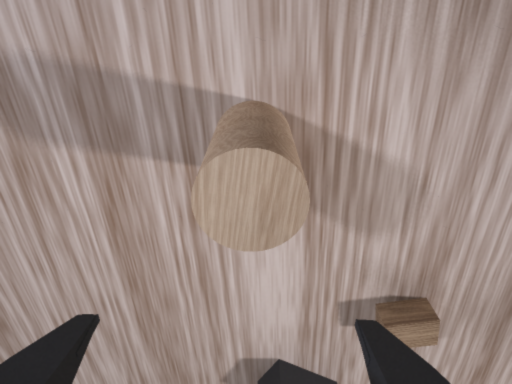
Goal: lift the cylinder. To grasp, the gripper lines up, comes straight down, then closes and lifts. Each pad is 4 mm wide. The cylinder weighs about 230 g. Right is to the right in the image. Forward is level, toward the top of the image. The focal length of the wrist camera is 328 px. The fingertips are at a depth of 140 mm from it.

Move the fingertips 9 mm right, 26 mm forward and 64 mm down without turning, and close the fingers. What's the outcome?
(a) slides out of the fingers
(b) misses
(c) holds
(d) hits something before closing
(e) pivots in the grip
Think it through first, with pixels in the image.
Open fingertips: (154, 193) and (347, 198)
Their height above the table: 110 mm
Way in: clear.
The fingers overlap it by 4 mm from their tips.
Width at the pads: 65 mm
Once gripped, the pads press on it head-on.
Weight: about 230 g
Center of mass: (252, 164), 4 mm horizontally from the middle of where it's gripped
The pads can hold that.
Answer: c

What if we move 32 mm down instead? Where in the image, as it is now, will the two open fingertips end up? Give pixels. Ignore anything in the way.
(126, 266) and (338, 271)

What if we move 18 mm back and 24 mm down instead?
(127, 305) and (338, 310)
